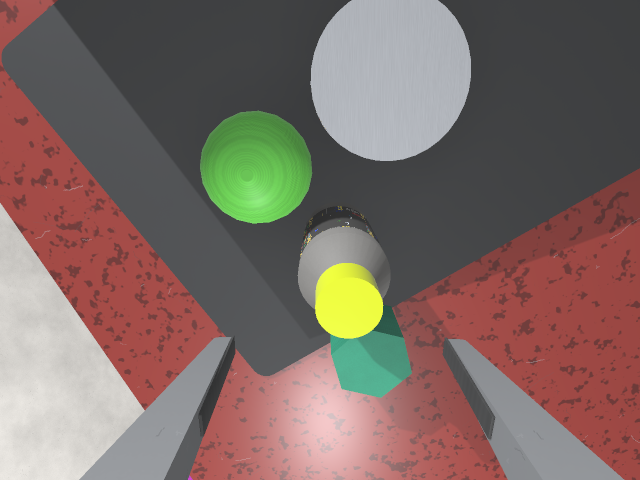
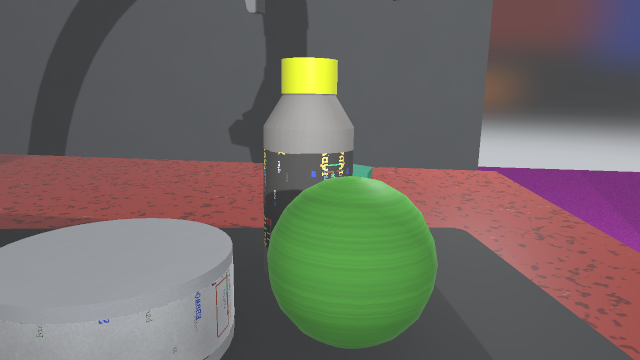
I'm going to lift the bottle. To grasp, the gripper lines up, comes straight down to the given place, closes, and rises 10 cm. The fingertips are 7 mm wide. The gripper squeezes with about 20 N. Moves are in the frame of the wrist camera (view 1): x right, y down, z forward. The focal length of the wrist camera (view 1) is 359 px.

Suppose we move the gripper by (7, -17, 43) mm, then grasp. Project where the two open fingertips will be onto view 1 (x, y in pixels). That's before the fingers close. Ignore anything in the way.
(271, 281) and (426, 283)

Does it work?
Yes

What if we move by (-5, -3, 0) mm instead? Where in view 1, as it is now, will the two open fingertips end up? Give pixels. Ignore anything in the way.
(221, 334) and (430, 336)

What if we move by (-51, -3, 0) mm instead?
(88, 335) and (297, 337)

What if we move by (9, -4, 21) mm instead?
(269, 318) and (446, 319)

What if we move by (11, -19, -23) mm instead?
(253, 299) and (508, 301)

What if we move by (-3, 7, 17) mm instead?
(237, 348) and (421, 349)

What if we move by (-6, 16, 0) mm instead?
(217, 388) and (424, 390)

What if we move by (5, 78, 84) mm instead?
(277, 436) and (401, 437)

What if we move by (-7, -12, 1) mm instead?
(216, 308) and (422, 309)
